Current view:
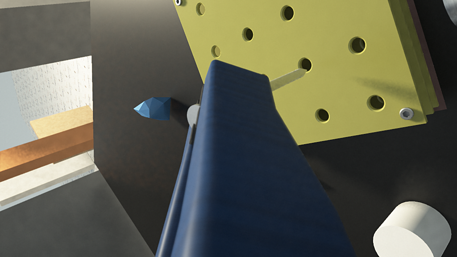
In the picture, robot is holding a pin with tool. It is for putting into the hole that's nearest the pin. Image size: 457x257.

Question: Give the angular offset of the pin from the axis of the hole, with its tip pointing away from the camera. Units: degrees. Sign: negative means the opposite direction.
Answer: +2

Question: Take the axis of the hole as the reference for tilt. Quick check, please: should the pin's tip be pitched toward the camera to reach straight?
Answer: Yes

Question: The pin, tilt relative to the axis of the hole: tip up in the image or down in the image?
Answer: up

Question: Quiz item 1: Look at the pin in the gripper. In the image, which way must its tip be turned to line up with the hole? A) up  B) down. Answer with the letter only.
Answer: B

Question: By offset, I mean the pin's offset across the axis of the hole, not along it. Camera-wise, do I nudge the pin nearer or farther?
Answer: farther

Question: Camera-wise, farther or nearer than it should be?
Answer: Nearer

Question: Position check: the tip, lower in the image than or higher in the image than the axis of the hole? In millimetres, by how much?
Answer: lower, 2 mm

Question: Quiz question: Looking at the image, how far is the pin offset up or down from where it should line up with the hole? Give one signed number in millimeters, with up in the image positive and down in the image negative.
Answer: -2 mm

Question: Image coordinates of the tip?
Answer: [306, 70]

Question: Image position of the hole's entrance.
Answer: [304, 65]

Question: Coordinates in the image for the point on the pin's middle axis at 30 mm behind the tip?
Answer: [273, 85]

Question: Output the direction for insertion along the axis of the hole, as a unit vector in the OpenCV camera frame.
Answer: [0.65, -0.30, 0.70]

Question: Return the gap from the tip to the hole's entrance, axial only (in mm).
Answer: 7 mm

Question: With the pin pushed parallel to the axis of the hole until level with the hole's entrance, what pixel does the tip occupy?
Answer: [313, 67]
